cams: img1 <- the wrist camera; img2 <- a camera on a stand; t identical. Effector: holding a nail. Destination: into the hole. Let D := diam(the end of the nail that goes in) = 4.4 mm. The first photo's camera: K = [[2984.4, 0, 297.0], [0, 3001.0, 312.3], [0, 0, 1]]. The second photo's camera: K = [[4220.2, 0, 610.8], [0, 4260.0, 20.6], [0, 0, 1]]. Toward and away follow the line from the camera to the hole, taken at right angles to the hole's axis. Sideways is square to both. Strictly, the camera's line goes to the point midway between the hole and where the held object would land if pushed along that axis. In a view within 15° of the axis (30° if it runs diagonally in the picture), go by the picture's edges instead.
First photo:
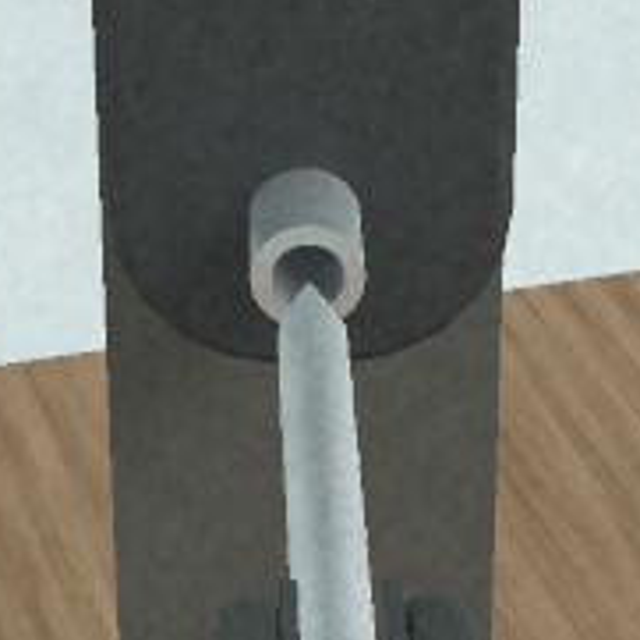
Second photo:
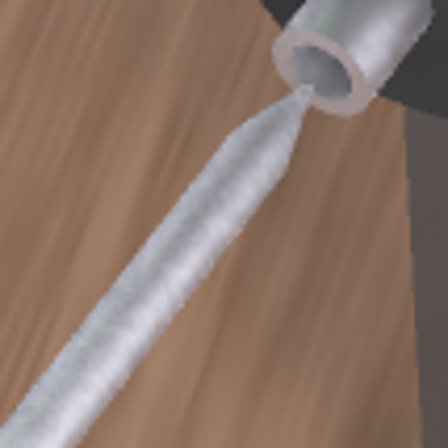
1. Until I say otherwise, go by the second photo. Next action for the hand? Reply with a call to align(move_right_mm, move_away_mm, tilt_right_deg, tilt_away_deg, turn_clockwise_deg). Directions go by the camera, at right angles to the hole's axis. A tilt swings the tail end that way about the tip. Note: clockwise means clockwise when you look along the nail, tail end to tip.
align(0.1, 0.1, 0, 0, 0)
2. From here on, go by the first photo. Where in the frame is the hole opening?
(307, 277)
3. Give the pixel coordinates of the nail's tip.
(308, 287)
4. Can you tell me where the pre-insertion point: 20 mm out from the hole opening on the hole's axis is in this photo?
(316, 436)
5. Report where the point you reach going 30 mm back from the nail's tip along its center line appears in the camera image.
(327, 540)
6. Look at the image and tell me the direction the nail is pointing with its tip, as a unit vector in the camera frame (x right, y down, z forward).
[-0.03, -0.48, 0.88]
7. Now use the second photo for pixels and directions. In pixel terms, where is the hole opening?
(321, 72)
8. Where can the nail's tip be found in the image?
(308, 86)
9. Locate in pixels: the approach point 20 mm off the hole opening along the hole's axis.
(162, 275)
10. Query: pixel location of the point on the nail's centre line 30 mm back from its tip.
(66, 401)
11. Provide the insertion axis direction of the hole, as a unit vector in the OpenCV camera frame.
[0.47, -0.64, 0.61]
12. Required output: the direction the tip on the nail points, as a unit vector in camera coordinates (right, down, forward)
[0.46, -0.64, 0.62]
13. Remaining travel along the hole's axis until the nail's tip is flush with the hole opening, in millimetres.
2 mm
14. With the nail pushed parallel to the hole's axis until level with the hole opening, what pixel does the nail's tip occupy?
(321, 71)
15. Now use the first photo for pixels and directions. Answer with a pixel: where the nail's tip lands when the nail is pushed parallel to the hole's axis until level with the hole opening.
(307, 275)
